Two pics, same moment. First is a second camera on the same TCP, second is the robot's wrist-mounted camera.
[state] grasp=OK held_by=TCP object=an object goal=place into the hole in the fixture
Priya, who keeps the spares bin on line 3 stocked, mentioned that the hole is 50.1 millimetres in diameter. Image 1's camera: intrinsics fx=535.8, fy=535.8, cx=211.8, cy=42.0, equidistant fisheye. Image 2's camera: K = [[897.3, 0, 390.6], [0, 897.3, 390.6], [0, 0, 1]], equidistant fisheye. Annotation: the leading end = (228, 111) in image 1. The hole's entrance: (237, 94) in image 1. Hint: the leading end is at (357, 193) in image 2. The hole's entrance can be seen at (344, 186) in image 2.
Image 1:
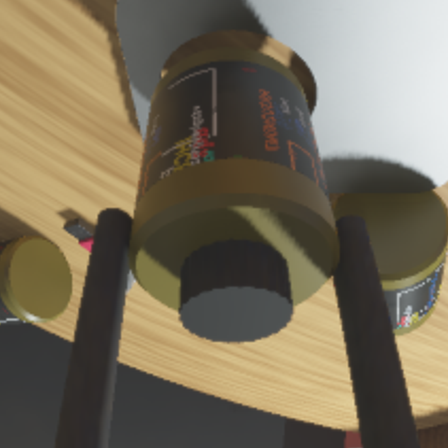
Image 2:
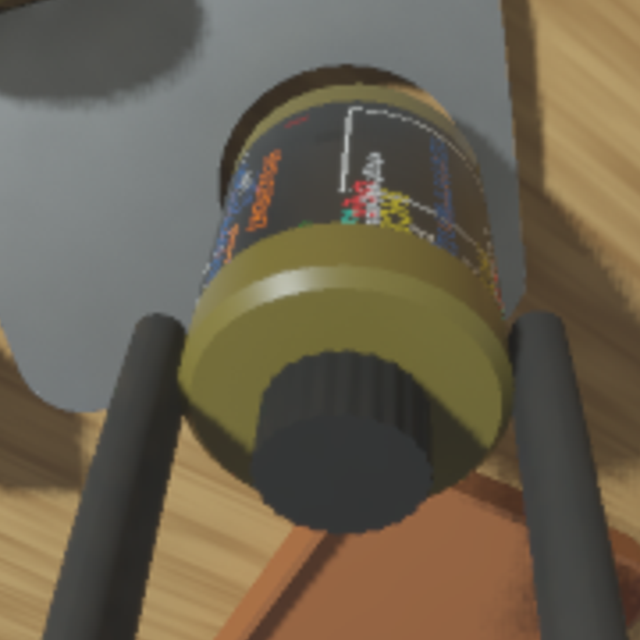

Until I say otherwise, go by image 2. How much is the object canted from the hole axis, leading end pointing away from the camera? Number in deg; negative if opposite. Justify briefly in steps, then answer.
Leading end at (357, 193)
50 mm back along its center line: (347, 366)
If it were straight, that would be at (390, 323)
The difference has a component of 35.5 px further from the camera
At about 5.84 px/mm, that's 35.5 / 5.84 = 6.1 mm
Its back end leans asin(6.1 / 50) = 7° that way, so its leading end points nearer to the camera
So: -7
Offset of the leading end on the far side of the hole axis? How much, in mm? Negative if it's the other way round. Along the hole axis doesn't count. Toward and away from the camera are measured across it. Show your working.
Image 2: leading end at (357, 193), hole at (344, 186)
Image 1: leading end at (228, 111), hole at (237, 94)
Let g be the gap along the axis, d the offset away from image 2's camera, and s the offset to the right in image 2
s ≈ 2.3 mm
In image 2 it looks 2.0 mm out along the axis: 0.37 g + 0.93 d - 0.02 s = 2.0
In image 1 it looks 5.4 mm out along the axis: 0.69 g - 0.71 d + 0.14 s = 5.4
Solving: g = 6.8 mm, d = -0.5 mm
So: -0.5
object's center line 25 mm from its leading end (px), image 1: (230, 166)
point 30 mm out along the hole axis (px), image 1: (226, 168)
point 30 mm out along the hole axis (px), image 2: (358, 250)
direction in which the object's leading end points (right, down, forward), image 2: [0.00, -0.68, 0.73]
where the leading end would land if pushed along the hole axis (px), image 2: (354, 181)
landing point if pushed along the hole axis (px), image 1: (230, 95)
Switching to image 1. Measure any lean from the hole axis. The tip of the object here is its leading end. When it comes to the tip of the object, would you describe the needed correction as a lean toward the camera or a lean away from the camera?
Toward
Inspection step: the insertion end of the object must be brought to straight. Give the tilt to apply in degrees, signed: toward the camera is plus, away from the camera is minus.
9°
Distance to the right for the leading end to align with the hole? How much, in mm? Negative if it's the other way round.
2.1
